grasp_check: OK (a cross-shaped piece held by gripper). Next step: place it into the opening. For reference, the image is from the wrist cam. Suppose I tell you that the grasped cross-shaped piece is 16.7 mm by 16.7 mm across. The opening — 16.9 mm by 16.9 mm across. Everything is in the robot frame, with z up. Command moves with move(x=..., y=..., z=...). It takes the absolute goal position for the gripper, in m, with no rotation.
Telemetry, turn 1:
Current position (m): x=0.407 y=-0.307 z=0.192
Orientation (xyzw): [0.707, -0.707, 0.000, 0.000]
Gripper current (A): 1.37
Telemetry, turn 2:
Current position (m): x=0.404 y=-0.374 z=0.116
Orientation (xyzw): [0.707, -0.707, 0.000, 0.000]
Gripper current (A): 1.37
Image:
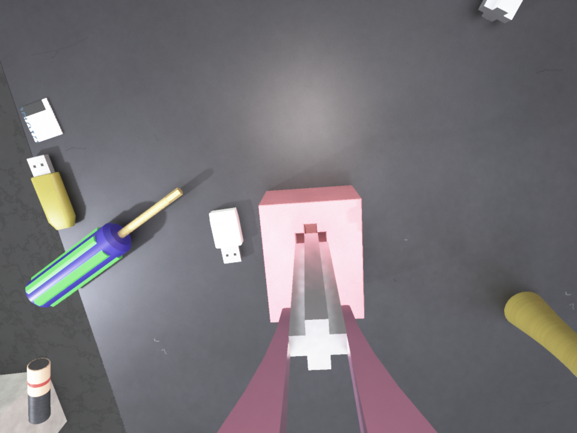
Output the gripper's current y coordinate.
-0.374 m
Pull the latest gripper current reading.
1.37 A
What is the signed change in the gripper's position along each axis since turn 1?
x=-0.003 y=-0.067 z=-0.076
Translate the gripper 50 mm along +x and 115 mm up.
move(x=0.454, y=-0.374, z=0.231)
